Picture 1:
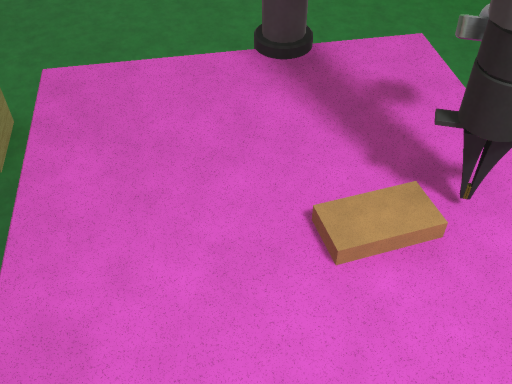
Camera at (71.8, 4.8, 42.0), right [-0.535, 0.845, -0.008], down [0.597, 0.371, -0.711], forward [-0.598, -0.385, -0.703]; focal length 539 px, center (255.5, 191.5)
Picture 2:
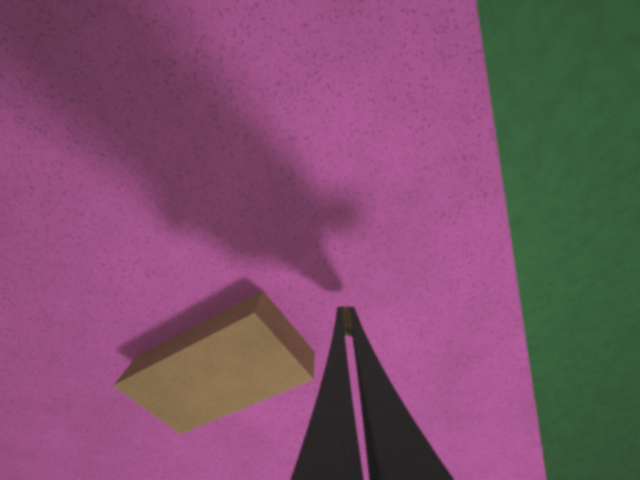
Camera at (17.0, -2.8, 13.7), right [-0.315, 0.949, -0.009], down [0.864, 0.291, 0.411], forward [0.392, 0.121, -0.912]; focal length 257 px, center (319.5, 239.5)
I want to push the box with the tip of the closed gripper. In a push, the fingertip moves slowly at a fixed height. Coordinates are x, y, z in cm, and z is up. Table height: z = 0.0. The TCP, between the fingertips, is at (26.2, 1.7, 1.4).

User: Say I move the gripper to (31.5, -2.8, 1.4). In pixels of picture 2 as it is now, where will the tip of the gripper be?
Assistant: (252, 353)

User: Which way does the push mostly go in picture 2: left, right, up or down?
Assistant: left

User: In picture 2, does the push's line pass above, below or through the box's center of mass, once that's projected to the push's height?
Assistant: Through it

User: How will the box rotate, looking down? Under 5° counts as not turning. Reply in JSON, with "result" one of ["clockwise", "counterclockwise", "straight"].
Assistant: {"result": "straight"}

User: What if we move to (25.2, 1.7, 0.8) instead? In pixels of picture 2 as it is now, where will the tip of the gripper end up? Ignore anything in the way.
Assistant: (350, 291)
